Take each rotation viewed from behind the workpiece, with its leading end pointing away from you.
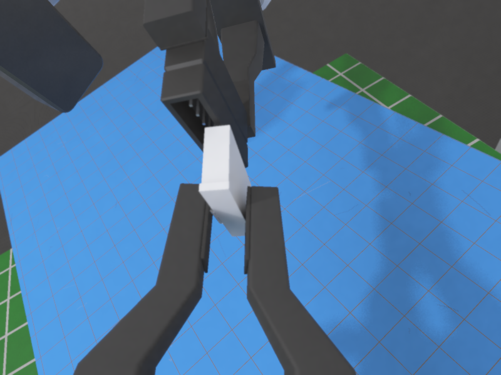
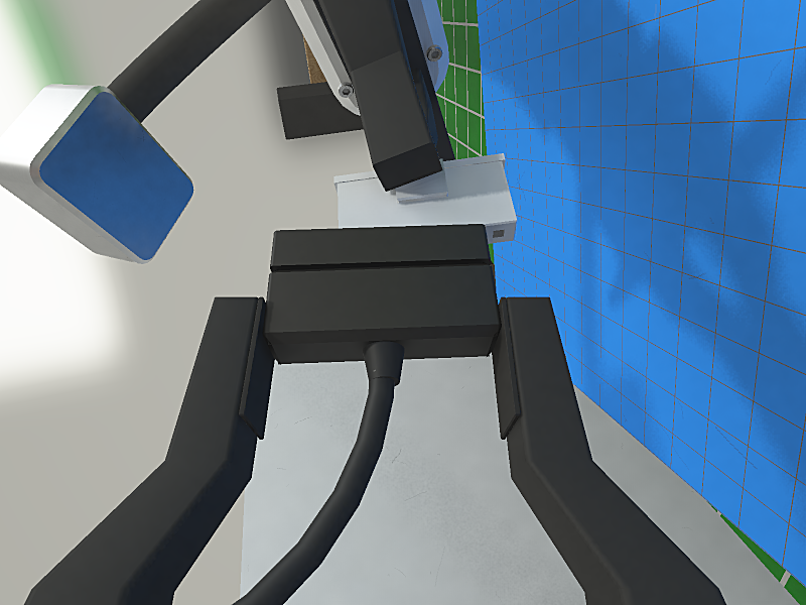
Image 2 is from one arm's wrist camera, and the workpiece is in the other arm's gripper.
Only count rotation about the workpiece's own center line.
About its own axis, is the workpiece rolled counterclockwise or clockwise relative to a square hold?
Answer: counterclockwise
